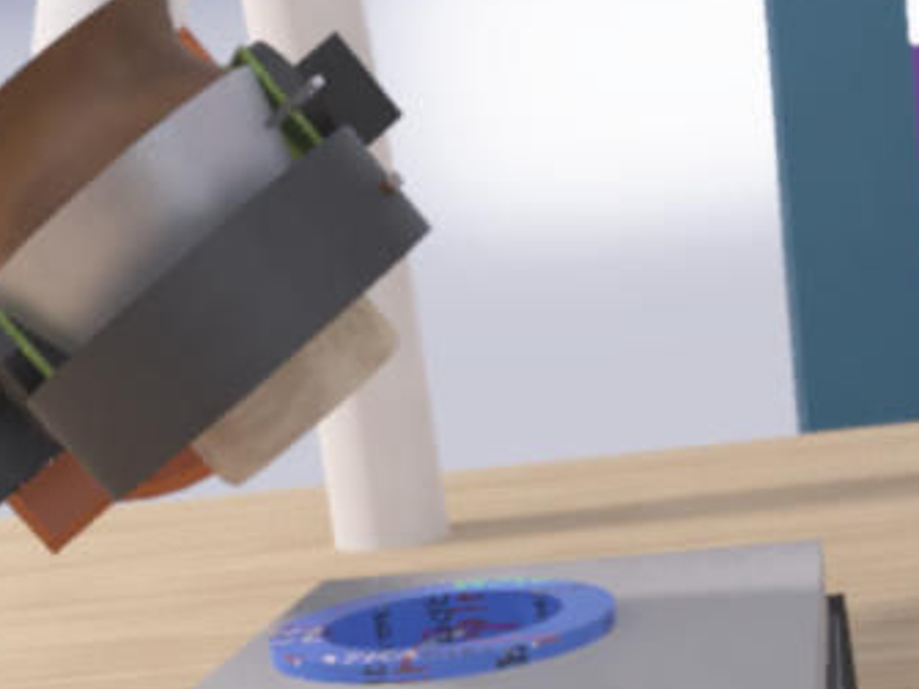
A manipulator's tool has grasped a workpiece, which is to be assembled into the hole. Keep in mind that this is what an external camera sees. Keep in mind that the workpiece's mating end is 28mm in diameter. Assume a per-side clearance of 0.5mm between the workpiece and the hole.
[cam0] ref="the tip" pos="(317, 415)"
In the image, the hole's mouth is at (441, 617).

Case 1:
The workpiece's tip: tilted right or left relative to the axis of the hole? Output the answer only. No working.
right
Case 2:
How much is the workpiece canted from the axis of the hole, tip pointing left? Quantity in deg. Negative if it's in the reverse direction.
-33.2
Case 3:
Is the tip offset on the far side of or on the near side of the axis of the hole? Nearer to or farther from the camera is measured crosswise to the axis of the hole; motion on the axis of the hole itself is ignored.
far side
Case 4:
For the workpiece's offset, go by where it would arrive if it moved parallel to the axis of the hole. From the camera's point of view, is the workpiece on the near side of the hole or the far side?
The far side.
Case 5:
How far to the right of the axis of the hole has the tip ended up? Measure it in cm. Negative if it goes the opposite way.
-1.2
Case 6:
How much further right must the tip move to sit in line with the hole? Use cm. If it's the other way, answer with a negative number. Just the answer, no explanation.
1.2
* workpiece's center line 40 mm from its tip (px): (93, 156)
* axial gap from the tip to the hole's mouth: 2.4 cm
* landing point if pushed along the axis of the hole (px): (344, 610)
